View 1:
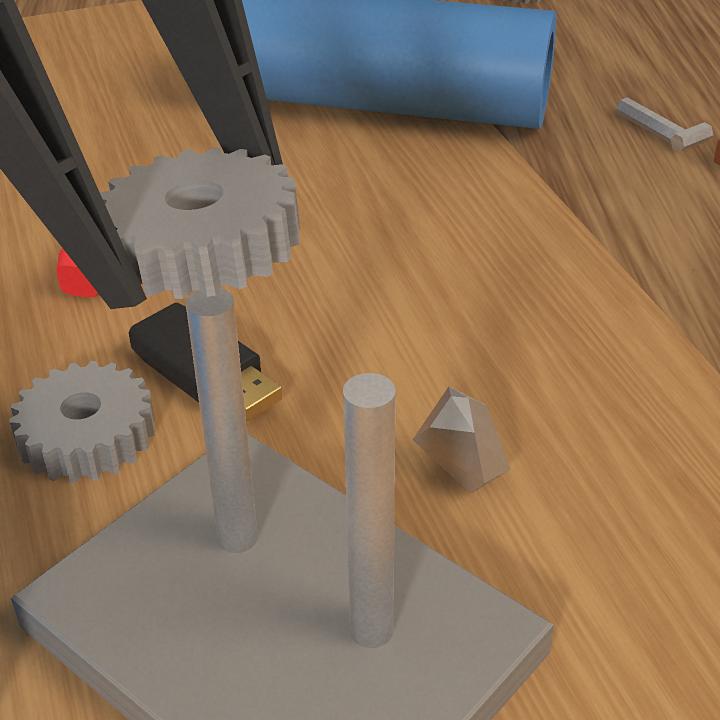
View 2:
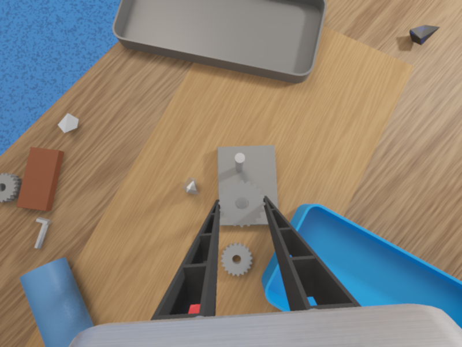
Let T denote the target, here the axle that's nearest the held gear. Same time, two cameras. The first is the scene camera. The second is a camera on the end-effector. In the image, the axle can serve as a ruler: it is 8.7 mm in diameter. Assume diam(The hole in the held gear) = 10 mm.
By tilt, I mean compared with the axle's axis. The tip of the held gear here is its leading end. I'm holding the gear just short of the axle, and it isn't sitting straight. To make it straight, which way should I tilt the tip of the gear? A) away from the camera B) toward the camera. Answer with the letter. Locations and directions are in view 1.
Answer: A
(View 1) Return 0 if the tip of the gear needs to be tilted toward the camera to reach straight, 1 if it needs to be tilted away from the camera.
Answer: 1
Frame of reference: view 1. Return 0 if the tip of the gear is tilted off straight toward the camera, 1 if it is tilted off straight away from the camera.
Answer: 0
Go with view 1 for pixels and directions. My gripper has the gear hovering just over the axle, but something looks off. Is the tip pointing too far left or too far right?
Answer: Too far right.
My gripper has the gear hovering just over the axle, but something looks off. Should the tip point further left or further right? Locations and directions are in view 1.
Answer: Further left.
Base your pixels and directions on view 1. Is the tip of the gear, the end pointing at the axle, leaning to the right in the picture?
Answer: Yes
